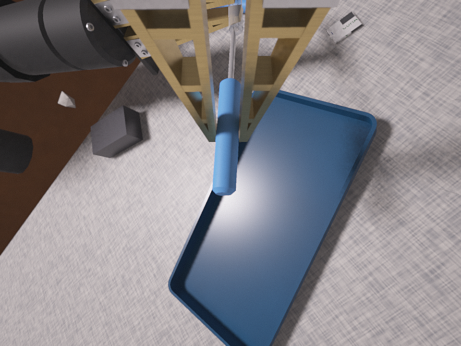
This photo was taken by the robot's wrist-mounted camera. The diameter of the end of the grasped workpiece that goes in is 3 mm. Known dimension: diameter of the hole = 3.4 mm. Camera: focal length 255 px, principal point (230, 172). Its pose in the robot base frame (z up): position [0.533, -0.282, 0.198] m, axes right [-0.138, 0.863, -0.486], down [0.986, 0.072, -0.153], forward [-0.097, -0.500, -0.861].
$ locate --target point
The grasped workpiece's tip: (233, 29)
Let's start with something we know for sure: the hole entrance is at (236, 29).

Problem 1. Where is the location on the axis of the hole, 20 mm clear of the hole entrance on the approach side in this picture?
(237, 55)
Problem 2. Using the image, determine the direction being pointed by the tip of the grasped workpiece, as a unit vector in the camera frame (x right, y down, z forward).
[0.05, -0.95, 0.30]
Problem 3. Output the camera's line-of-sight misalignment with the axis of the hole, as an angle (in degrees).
39
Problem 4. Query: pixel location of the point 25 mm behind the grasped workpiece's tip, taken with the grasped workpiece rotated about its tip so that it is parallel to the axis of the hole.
(234, 63)
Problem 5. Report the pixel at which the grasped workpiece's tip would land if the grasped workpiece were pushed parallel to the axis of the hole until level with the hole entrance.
(233, 24)
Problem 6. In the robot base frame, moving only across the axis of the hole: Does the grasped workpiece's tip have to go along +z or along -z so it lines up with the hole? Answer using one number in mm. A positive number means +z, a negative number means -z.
-3.4
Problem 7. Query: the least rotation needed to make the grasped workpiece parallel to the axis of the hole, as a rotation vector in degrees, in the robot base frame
[0, -1, 5]
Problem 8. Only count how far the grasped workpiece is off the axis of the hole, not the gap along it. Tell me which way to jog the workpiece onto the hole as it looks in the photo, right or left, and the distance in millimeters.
Right, 1.4 millimeters
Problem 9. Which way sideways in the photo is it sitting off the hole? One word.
left
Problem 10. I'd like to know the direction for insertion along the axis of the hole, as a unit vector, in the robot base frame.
[-0.95, -0.26, -0.16]
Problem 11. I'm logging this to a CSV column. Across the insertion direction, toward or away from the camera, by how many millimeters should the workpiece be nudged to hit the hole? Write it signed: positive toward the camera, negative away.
-3.2
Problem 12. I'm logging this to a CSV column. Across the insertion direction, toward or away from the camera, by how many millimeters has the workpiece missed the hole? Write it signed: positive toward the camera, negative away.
3.2
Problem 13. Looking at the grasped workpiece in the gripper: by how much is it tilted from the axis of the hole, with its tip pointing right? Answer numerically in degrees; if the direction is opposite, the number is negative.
4
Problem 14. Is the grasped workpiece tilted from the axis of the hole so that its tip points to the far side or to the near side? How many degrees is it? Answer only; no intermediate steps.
4° to the near side
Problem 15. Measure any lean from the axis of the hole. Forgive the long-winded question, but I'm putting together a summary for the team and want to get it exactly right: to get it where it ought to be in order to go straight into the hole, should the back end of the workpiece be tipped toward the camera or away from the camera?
Toward
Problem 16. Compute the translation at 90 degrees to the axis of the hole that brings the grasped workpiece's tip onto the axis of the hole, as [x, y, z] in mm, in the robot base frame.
[0.6, -0.1, -3.4]
